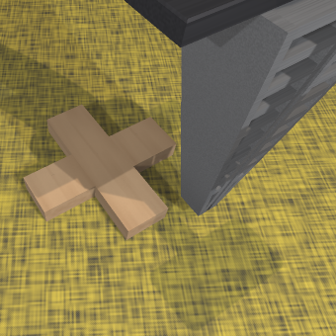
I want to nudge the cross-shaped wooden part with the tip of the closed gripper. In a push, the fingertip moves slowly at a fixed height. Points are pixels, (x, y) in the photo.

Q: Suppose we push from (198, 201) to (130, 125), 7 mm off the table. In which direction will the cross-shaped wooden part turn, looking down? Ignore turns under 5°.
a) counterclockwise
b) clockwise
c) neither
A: a
